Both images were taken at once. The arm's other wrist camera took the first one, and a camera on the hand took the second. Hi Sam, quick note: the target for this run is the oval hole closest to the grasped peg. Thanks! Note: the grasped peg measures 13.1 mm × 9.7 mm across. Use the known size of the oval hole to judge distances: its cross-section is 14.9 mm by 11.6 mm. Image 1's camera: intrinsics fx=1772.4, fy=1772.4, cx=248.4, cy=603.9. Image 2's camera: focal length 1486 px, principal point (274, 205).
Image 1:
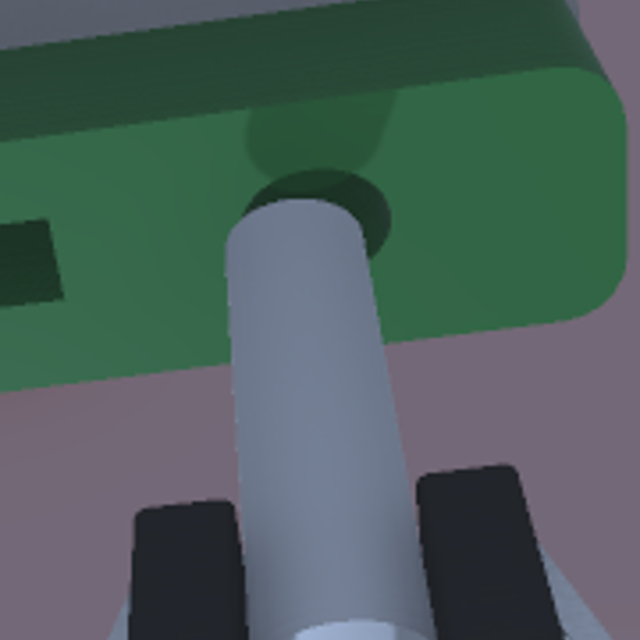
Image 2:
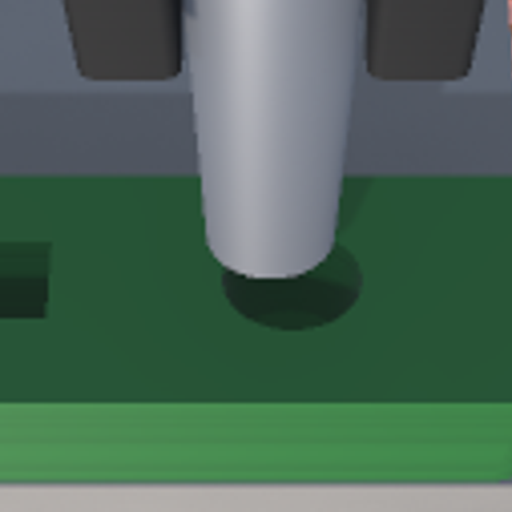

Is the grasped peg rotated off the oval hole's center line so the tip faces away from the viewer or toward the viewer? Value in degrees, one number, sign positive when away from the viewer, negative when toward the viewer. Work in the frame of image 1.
-5

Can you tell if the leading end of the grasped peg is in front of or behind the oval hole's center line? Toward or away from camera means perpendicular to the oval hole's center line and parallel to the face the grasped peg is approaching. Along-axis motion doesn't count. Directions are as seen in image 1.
In front

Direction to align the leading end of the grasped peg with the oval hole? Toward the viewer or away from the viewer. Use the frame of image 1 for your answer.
Away
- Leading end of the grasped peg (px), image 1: (294, 246)
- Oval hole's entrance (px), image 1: (315, 225)
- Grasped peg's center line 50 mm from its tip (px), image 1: (335, 585)
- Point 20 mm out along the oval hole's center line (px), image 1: (327, 317)
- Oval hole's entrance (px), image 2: (292, 279)
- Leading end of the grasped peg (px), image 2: (270, 233)
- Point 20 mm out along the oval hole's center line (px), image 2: (294, 193)
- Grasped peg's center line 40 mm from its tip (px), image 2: (273, 48)
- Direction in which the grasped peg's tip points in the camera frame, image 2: [-0.01, 0.37, 0.93]
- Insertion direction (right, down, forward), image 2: [0.00, 0.45, 0.89]
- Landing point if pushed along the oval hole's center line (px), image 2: (270, 265)
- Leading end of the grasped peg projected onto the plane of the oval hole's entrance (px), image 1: (290, 212)
